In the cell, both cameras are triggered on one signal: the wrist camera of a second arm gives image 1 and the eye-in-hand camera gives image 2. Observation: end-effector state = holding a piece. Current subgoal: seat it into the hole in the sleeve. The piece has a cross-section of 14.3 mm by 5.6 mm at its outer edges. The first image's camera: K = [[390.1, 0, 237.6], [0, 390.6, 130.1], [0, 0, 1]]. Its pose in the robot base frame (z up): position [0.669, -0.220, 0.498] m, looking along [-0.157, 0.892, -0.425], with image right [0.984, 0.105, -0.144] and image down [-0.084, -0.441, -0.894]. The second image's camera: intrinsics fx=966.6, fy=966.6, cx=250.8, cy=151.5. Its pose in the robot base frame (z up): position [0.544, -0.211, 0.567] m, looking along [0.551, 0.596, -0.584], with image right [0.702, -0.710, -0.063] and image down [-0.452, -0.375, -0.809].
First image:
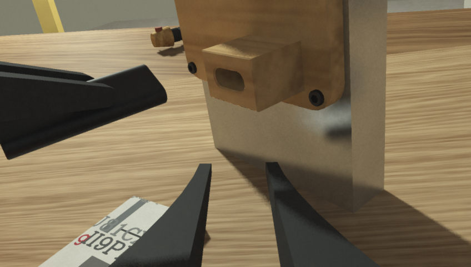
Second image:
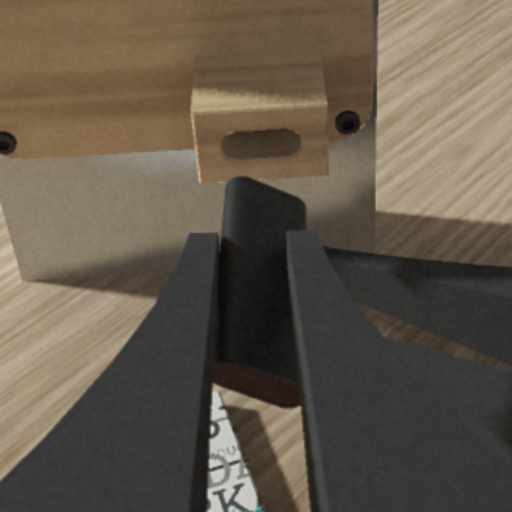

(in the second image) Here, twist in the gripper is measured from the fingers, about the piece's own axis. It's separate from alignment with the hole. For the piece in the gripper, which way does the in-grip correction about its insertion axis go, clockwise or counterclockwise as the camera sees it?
counterclockwise
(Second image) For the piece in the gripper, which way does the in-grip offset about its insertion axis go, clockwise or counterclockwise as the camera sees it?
clockwise
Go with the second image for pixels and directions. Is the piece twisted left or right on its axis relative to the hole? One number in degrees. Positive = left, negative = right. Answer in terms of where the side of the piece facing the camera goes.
-29.3
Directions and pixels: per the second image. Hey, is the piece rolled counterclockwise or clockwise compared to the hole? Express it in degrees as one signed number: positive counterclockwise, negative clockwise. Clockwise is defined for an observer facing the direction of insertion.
-29.3
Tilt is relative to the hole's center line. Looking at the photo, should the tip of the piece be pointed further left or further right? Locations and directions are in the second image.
It should be pointed further left.
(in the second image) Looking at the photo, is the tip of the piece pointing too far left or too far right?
It's pointing too far right.
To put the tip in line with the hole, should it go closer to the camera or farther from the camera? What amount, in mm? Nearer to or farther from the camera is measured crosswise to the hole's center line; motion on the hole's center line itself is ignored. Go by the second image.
Farther, 7 mm
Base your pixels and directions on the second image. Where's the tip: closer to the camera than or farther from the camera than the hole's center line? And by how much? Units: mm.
Closer, 7 mm
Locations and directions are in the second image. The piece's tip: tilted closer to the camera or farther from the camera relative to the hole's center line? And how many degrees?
0.0 deg
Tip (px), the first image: [155, 83]
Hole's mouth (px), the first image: [228, 79]
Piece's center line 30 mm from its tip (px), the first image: [42, 120]
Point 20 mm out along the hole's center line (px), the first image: [175, 100]
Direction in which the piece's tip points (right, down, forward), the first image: [0.80, -0.36, 0.49]
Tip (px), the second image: [266, 197]
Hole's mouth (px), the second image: [261, 145]
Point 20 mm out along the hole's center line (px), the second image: [264, 212]
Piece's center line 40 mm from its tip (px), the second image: [258, 386]
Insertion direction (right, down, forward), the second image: [-0.01, -0.58, 0.81]
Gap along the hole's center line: 25 mm
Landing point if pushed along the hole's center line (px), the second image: [262, 114]
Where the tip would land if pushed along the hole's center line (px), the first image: [225, 58]
